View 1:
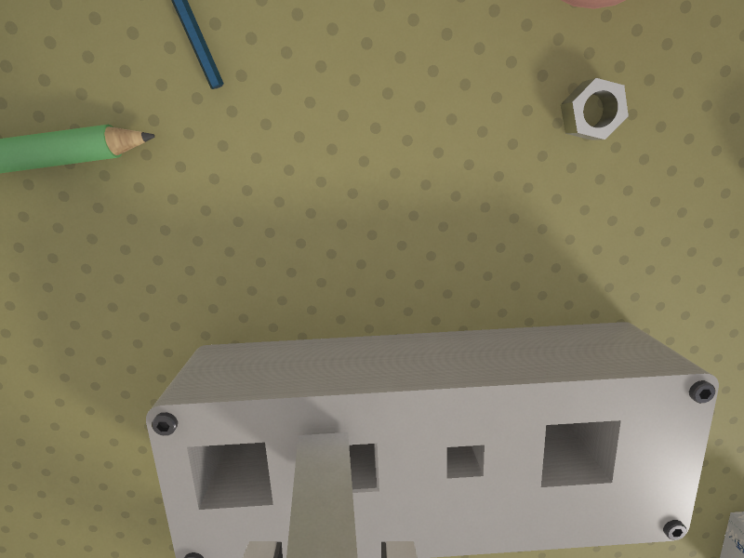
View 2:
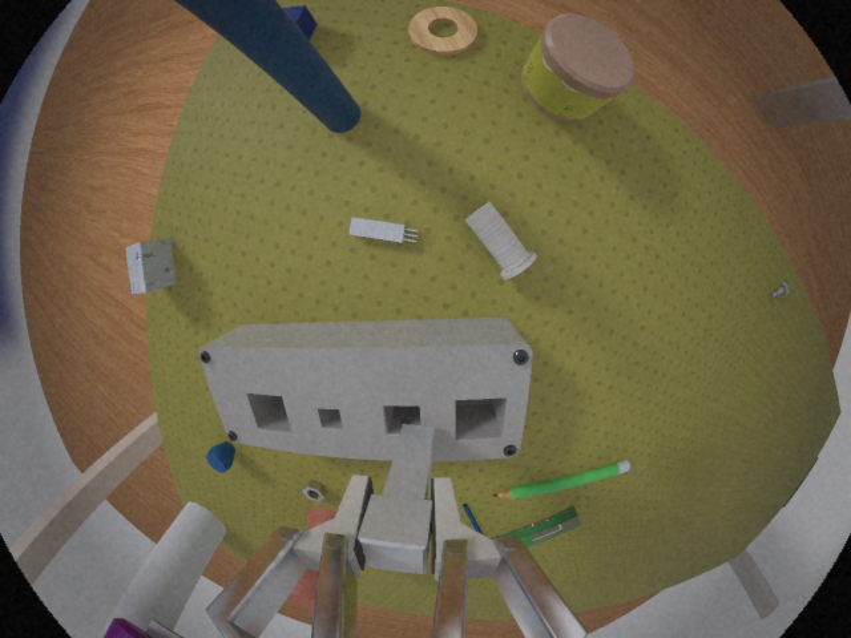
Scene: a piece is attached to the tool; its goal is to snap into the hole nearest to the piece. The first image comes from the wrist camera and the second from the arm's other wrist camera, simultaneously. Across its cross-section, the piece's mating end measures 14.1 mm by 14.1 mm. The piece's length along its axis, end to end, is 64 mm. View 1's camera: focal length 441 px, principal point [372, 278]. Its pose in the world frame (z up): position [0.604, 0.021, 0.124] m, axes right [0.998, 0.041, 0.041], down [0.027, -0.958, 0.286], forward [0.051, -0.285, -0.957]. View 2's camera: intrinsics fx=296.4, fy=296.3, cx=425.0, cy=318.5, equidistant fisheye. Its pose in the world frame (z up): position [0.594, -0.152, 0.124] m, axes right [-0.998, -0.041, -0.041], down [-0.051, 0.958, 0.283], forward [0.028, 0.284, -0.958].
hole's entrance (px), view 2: [402, 421]
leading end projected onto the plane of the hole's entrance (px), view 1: [324, 449]
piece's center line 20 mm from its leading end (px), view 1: [323, 509]

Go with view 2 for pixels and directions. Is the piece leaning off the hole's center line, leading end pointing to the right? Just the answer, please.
yes

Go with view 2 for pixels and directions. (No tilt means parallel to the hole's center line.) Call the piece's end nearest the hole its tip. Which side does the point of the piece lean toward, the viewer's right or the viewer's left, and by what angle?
The viewer's right, 3°
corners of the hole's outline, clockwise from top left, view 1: [320, 448], [374, 444], [377, 489], [324, 493]
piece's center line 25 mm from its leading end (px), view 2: [410, 475]

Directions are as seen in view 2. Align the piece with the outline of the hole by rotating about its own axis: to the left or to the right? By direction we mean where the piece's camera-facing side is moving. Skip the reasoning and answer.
left

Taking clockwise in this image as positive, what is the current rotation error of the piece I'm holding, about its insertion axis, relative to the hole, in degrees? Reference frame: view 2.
+2°
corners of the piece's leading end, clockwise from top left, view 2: [402, 424], [434, 426], [433, 449], [403, 447]
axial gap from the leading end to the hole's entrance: 2 mm
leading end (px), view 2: [418, 437]

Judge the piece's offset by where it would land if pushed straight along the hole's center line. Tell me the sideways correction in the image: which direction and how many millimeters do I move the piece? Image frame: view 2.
Left, 8 mm

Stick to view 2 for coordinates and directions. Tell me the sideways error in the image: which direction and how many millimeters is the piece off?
Right, 8 mm

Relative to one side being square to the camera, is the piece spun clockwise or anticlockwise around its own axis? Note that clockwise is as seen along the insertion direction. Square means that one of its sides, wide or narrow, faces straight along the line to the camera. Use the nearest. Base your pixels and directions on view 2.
anticlockwise
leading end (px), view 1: [323, 454]
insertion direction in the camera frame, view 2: [0.04, -0.28, 0.96]
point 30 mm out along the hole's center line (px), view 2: [394, 467]

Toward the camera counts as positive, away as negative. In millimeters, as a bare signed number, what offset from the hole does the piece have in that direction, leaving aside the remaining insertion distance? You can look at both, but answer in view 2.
-6

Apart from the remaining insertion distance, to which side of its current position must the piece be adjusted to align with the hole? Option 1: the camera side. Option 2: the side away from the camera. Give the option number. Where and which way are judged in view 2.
1
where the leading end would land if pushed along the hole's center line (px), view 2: [418, 434]
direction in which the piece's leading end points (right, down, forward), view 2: [0.10, -0.28, 0.96]
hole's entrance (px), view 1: [349, 469]
